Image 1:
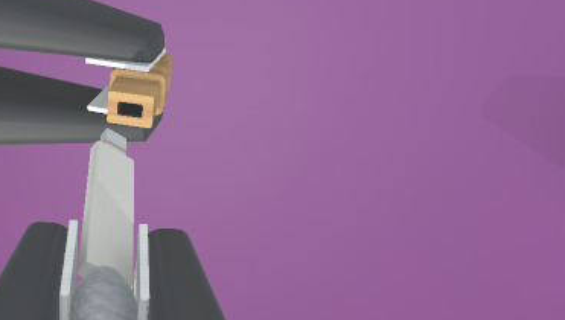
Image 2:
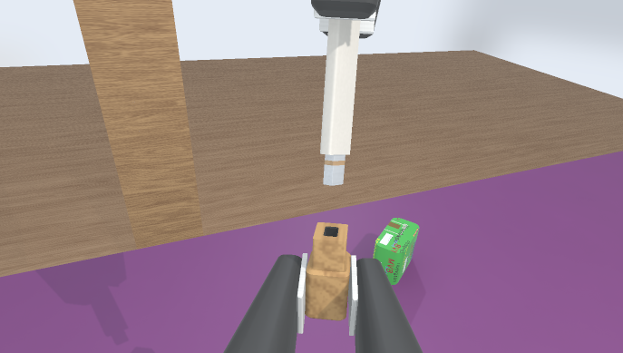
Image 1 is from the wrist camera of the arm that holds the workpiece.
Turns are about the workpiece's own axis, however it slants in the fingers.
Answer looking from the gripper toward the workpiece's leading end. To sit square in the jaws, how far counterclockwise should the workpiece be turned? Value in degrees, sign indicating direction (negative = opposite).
30

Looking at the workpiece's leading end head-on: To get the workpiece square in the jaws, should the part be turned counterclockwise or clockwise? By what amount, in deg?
Clockwise, 30°

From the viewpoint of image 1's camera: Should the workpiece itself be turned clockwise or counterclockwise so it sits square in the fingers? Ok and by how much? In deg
Counterclockwise, 30°
